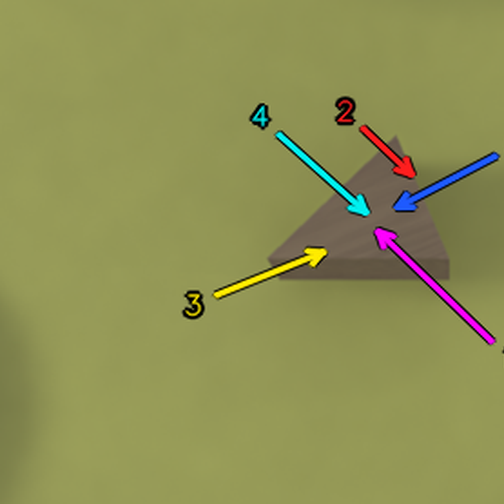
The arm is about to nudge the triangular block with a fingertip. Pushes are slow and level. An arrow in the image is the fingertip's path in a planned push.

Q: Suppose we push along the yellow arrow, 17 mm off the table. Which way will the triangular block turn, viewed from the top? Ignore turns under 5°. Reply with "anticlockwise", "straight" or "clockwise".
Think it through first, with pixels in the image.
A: The push goes from [216, 295] to [323, 252].
In the image, it goes mostly right.
The center of mass is at [373, 229].
The push's line passes through the center of mass.
Pushing right, through the center of mass, slides it with almost no turn.
Answer: straight
